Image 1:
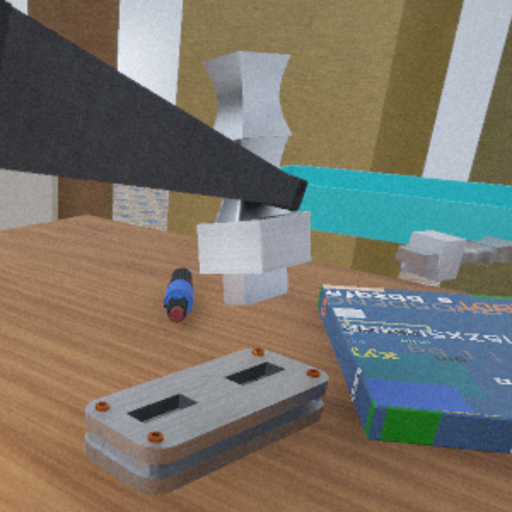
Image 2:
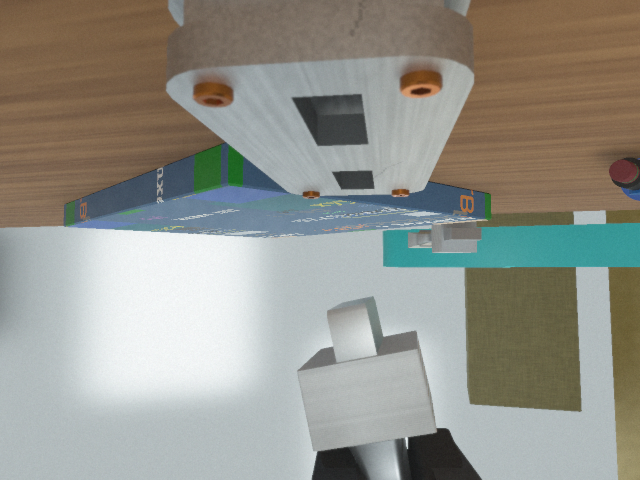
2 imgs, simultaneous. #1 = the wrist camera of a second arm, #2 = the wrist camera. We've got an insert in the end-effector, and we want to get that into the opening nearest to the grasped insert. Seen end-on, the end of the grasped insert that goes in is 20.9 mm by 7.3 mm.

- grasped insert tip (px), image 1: [256, 298]
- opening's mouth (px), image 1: [255, 373]
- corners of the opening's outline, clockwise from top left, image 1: [223, 377], [266, 361], [286, 369], [243, 386]
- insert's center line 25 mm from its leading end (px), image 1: [253, 211]
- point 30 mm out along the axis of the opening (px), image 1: [269, 281]
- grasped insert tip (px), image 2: [352, 302]
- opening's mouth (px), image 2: [355, 181]
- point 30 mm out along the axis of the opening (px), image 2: [356, 322]
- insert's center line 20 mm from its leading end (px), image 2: [374, 403]
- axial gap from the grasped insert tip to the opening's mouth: 25.6 mm
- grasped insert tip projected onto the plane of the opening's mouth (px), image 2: [351, 176]
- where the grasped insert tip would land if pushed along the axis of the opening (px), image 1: [245, 377]
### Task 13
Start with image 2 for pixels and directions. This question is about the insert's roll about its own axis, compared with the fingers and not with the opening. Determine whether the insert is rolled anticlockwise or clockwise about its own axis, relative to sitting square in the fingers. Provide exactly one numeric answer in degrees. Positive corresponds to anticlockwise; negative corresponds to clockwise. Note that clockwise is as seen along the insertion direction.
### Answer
+11
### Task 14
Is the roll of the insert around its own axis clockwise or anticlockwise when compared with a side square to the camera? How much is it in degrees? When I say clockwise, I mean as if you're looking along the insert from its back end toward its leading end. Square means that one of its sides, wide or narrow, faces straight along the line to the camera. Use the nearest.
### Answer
8 deg anticlockwise
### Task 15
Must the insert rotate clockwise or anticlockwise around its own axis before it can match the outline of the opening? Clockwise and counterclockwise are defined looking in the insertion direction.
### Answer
clockwise
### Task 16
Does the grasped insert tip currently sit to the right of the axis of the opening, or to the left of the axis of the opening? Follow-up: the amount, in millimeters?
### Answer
0.7 mm left
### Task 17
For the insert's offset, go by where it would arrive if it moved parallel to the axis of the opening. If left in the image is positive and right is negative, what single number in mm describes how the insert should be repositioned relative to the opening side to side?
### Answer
-0.7 mm
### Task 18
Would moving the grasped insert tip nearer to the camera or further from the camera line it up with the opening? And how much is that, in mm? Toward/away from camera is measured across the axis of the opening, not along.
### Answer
5.3 mm further
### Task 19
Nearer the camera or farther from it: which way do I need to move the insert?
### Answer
Farther from it.
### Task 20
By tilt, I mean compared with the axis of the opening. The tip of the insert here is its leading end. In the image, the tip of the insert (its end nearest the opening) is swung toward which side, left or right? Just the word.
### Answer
left
